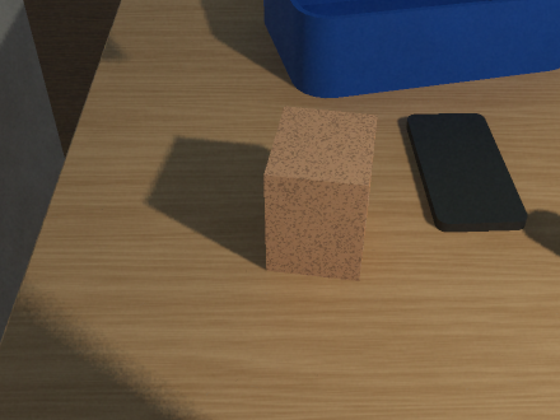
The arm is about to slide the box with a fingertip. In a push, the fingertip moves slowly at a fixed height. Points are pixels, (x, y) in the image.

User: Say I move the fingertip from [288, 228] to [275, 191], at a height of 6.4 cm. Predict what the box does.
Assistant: It slides, and turns clockwise by about 20° (seen from above).
